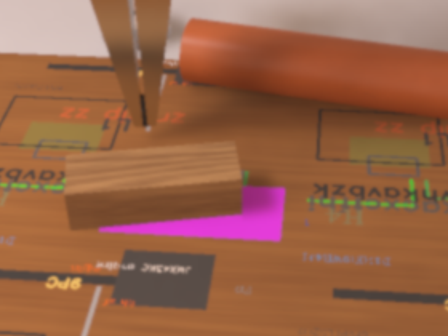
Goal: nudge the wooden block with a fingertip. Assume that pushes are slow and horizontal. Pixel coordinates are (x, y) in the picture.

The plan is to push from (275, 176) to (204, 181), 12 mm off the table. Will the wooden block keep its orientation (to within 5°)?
Yes.
